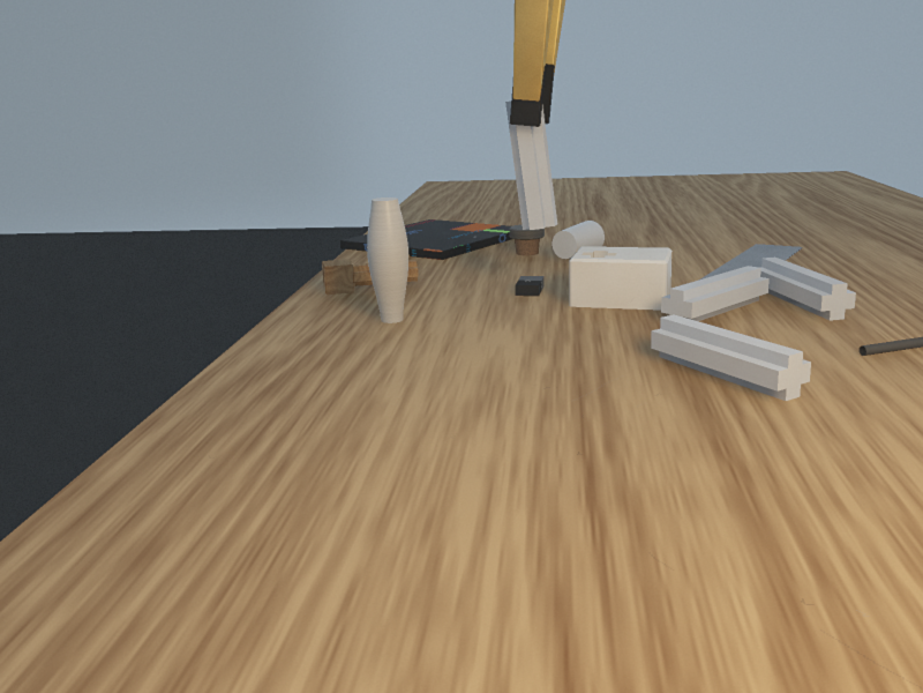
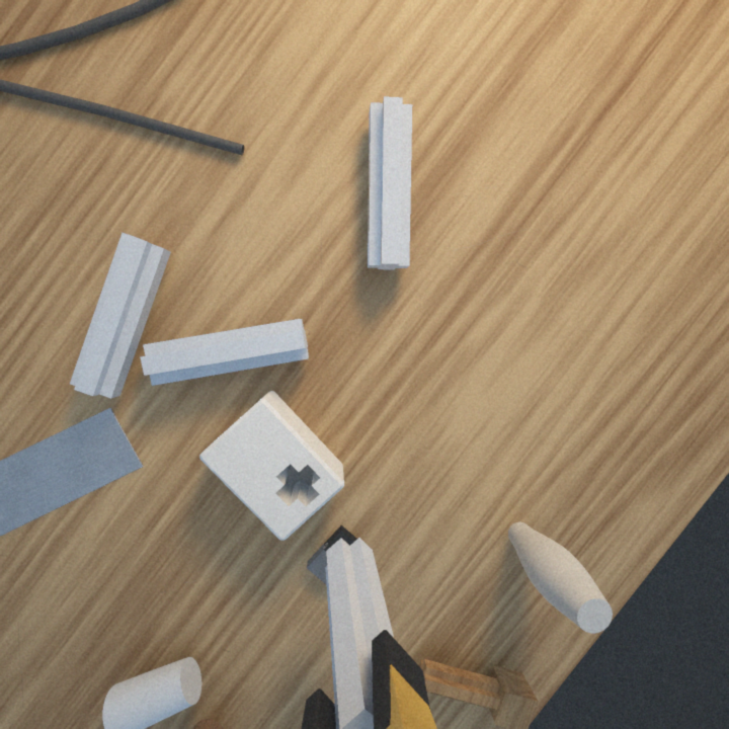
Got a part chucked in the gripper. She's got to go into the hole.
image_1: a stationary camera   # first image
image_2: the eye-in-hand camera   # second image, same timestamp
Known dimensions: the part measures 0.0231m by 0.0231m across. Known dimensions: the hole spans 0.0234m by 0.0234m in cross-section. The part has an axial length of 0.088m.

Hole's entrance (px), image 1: (599, 254)
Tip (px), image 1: (540, 226)
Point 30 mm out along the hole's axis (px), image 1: (599, 210)
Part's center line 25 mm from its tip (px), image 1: (535, 191)
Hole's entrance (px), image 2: (298, 485)
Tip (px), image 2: (348, 558)
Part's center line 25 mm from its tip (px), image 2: (354, 593)
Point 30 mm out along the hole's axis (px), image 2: (292, 508)
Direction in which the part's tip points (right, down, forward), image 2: [-0.13, -0.19, 0.97]
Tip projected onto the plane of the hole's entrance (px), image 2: (347, 541)
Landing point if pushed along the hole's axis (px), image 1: (540, 252)

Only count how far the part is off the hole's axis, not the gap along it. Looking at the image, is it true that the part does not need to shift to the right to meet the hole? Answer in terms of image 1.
No

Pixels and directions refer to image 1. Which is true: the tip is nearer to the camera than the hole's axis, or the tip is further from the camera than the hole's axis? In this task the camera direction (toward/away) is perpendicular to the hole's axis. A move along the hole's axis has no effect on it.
Further

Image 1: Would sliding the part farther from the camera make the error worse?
Yes

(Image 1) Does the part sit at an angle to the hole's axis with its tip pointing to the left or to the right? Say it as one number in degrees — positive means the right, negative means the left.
7

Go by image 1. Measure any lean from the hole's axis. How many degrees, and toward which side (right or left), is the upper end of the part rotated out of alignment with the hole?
7° to the left

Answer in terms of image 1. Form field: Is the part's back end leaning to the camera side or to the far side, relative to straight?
The back end leans 3° to the far side.

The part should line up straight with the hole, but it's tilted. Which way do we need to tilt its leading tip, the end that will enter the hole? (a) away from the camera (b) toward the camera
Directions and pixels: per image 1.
a

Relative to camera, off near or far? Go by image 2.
Far

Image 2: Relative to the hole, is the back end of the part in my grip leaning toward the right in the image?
Yes

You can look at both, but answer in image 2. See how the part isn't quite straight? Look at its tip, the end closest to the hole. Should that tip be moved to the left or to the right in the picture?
Right
